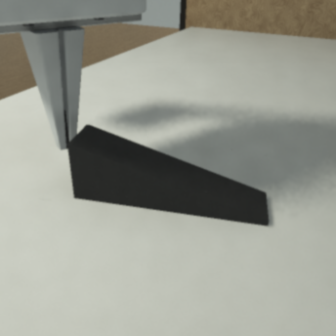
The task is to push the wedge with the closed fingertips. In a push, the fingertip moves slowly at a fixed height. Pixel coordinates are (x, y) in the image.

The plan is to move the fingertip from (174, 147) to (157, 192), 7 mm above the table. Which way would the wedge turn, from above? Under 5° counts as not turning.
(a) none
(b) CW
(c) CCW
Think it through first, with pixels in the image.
In the image, it goes mostly down.
The center of mass is at (145, 177). Projected to the push's height, it's at (145, 182).
The push's line passes right of the center of mass.
Pushing down, right of the center of mass, turns it clockwise.
Answer: b
